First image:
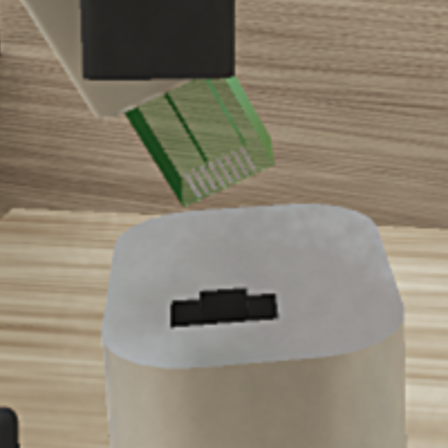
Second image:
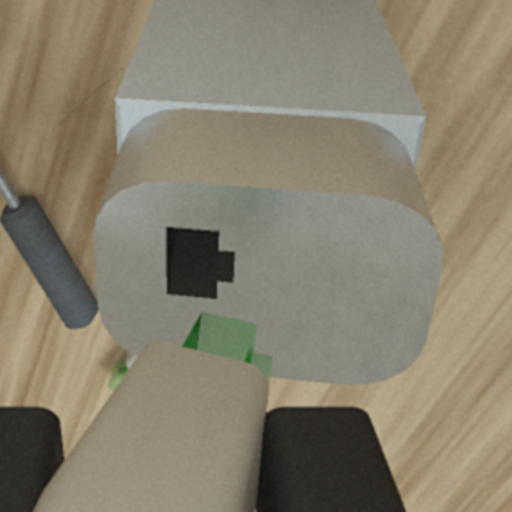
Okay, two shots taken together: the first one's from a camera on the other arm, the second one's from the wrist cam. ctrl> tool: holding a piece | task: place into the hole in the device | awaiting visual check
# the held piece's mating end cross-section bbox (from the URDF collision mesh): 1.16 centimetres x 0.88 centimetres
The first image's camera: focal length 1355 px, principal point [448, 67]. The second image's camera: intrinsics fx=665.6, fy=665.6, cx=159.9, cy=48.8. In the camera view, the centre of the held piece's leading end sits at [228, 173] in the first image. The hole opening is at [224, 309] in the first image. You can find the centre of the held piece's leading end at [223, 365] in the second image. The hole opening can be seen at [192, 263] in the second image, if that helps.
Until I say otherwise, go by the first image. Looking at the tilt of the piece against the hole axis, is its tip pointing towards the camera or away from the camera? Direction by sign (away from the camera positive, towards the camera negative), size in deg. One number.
9
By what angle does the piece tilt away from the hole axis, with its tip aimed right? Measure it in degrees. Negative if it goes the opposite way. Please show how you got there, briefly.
Tip at [228, 173]
10 mm back along its center line: [188, 105]
If it were straight, that would be at [224, 91]
The difference has a component of 37.3 px left
At about 8.92 px/mm, that's 37.3 / 8.92 = 4.2 mm
Its rear end leans asin(4.2 / 10) = 25° that way, so its tip points right
So: 25
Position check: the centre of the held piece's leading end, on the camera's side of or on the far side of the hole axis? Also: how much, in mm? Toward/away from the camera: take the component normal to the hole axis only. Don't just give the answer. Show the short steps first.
The first image: tip at [228, 173], hole at [224, 309]
The second image: tip at [223, 365], hole at [192, 263]
Let g be the gap along the axis, d the offset away from the first image's camera, and s the offset to the right in the first image
s ≈ 1.3 mm
In the first image it looks 15.6 mm out along the axis: 0.91 g + 0.42 d = 15.6
In the second image it looks 5.2 mm across the axis (right is positive): 1.0 d + 0.09 s = 5.2
Solving: g = 14.8 mm, d = 5.1 mm
So: Far side, 5.1 mm
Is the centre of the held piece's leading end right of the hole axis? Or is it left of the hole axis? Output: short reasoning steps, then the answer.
Tip at [228, 173], hole at [224, 309]
Gap along the axis ≈ 14.8 mm
Pushed straight in, it lands at [234, 290]
Its miss has a component of 11.0 px right
Scale that way ≈ 8.64 px/mm
Offset = 11.0 / 8.64 = 1.3 mm
So: Right
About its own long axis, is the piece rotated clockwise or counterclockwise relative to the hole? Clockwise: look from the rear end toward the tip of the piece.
Clockwise
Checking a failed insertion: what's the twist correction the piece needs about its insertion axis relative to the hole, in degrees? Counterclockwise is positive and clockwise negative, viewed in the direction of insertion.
2°
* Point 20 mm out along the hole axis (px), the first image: [216, 145]
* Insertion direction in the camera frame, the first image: [0.00, 0.96, 0.26]
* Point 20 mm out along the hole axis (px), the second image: [175, 392]
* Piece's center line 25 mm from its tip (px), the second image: [168, 502]
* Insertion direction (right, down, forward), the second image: [0.14, -0.42, 0.90]
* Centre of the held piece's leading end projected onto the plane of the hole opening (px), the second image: [229, 274]
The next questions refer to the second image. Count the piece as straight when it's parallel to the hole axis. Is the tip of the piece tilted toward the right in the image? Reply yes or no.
yes
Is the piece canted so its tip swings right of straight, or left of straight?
Right
